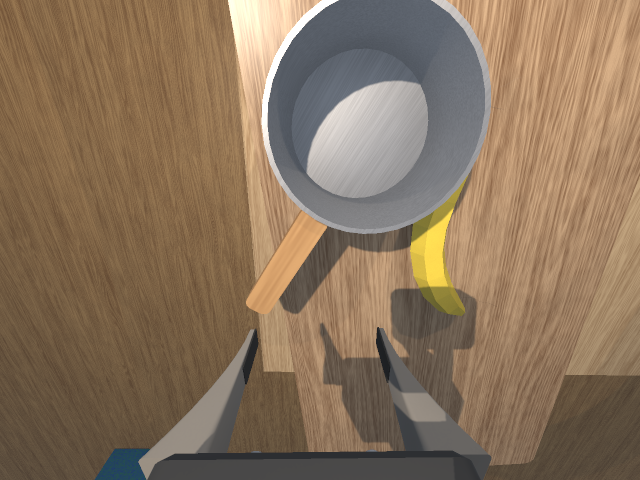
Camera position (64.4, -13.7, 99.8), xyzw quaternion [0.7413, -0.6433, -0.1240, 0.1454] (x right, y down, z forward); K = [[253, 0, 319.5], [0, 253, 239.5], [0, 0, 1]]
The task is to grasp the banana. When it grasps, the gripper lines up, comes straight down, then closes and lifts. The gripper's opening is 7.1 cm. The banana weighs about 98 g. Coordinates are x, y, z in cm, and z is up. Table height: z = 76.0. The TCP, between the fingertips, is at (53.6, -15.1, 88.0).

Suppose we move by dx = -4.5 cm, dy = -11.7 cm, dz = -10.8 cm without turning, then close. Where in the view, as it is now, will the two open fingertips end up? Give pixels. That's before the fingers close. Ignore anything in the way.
(385, 308) and (451, 307)

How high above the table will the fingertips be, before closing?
1.2 cm

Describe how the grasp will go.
A finger hits the banana on the way in.

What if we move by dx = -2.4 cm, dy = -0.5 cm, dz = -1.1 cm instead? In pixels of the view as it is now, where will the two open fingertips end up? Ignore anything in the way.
(267, 352) and (372, 351)

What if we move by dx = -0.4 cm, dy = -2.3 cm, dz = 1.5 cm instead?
(293, 366) and (421, 365)

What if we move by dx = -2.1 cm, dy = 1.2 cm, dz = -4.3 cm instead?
(253, 315) and (343, 314)

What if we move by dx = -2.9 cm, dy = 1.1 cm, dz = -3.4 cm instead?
(250, 332) and (344, 331)
